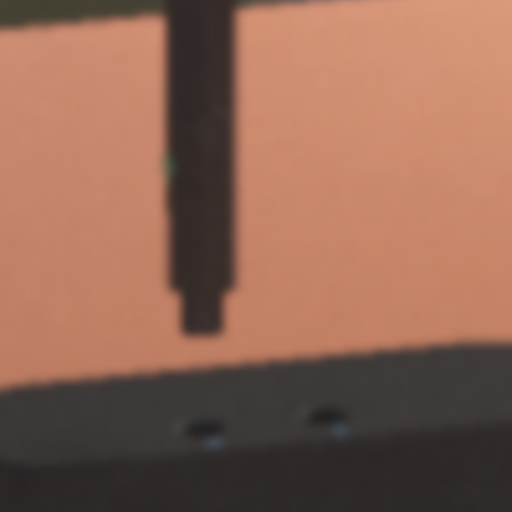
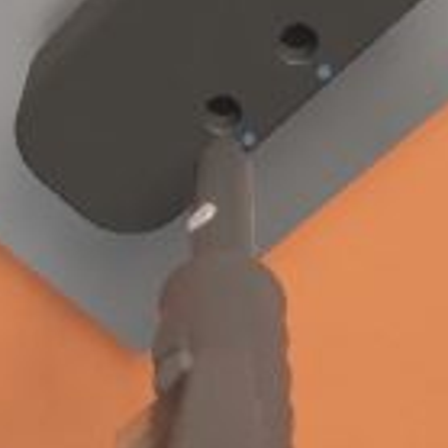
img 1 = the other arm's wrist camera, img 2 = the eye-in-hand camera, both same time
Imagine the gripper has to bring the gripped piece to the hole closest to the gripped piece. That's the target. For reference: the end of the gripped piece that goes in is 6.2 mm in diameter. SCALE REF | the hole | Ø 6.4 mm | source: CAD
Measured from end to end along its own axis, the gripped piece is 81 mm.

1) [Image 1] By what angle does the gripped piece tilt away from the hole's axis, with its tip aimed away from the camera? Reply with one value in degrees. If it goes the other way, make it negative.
0
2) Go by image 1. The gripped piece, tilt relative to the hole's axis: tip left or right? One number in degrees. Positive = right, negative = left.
0
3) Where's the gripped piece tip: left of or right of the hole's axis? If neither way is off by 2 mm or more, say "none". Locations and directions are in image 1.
none
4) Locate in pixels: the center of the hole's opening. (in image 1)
(202, 428)
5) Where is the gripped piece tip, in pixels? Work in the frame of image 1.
(202, 331)
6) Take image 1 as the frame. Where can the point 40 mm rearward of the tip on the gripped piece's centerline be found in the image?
(200, 17)
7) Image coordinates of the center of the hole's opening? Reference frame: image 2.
(222, 114)
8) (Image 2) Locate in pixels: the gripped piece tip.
(222, 152)
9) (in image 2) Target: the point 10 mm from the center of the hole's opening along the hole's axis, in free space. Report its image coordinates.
(222, 141)
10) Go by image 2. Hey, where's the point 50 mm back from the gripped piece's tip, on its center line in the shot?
(222, 333)
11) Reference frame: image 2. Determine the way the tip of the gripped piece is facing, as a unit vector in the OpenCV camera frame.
[0.00, -0.67, 0.74]
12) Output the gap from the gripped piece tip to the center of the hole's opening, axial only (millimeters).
13.6 mm
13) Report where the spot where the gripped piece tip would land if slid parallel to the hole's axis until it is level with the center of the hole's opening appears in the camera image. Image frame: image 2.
(222, 114)
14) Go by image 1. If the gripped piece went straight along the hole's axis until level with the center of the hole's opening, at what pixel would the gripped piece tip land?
(202, 428)
